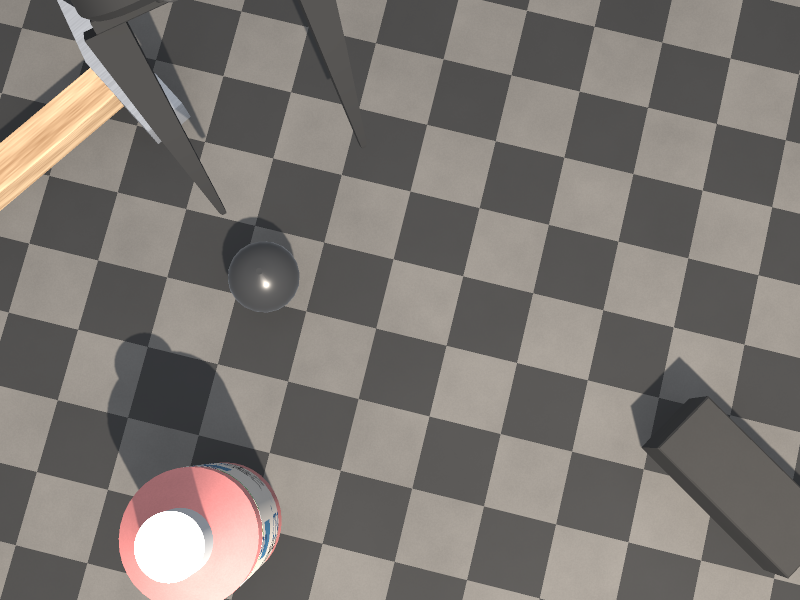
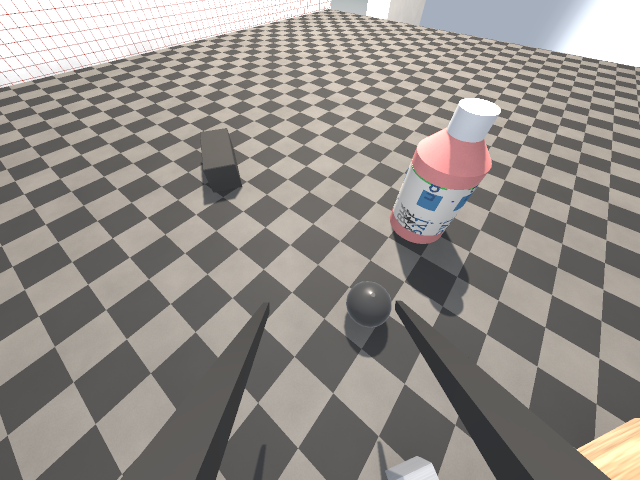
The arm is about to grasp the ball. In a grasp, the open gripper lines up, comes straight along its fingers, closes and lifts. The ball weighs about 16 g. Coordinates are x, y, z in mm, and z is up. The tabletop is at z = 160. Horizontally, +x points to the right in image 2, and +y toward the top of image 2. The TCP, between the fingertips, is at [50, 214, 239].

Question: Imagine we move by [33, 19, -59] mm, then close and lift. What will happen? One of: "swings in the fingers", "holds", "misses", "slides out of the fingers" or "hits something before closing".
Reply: holds
